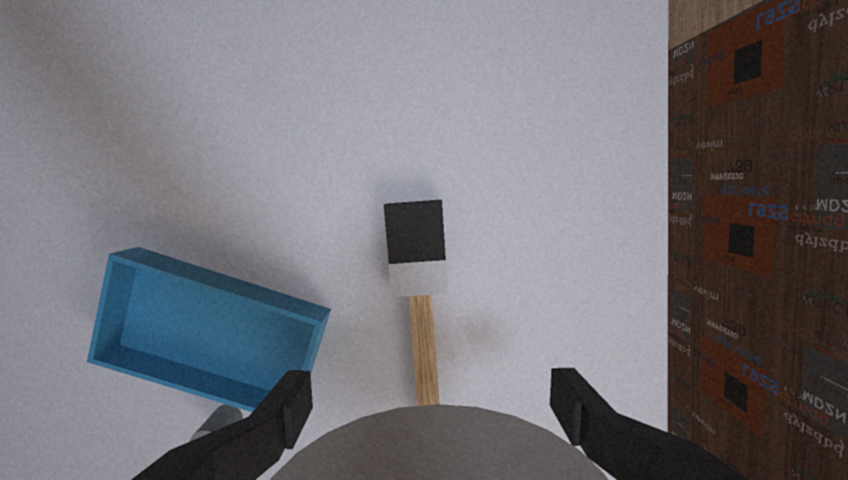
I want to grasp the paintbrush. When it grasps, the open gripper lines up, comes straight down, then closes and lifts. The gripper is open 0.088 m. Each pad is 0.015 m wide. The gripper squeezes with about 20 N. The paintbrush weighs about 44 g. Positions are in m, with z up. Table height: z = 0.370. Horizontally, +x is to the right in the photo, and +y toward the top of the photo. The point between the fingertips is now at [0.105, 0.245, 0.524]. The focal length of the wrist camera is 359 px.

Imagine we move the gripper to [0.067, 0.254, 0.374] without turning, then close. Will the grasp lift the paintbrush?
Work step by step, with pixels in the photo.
Open fingertips: [321, 267] and [434, 266]
Their height above the table: 0.004 m
Way in: a finger hits the paintbrush at [435, 278].
Answer: No.

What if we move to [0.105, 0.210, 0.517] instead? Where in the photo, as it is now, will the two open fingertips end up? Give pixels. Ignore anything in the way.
[322, 457] and [538, 455]

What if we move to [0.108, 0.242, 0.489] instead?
[342, 349] and [529, 347]

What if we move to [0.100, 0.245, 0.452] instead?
[342, 315] and [496, 314]

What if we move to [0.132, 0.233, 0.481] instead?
[395, 359] and [572, 358]

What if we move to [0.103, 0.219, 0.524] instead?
[308, 451] and [539, 449]

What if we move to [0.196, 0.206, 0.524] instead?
[550, 479] and [777, 476]

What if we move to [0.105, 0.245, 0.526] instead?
[310, 391] and [550, 389]

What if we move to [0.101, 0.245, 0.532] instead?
[294, 399] and [545, 396]
